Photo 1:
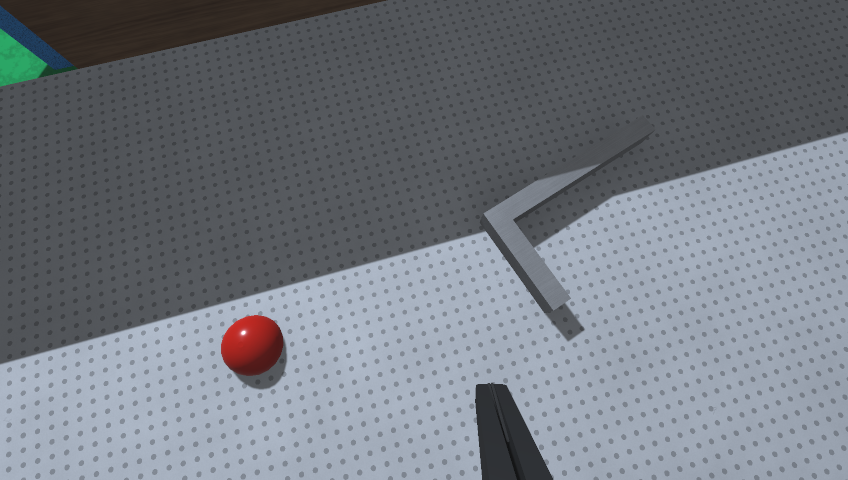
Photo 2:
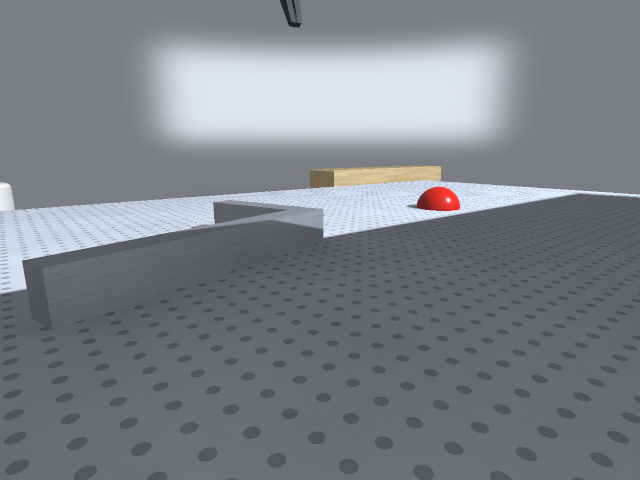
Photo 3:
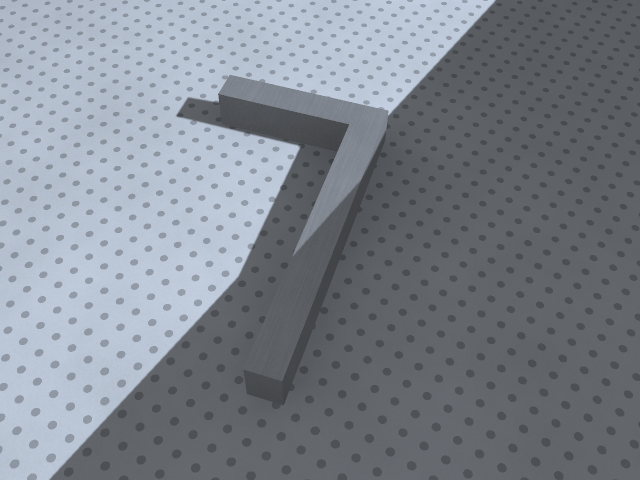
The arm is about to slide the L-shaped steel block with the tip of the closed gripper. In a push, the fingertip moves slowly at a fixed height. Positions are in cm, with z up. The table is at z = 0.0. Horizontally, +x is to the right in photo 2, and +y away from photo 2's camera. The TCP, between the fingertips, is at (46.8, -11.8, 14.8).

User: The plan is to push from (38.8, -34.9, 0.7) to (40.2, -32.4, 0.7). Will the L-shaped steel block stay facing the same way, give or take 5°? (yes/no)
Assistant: yes
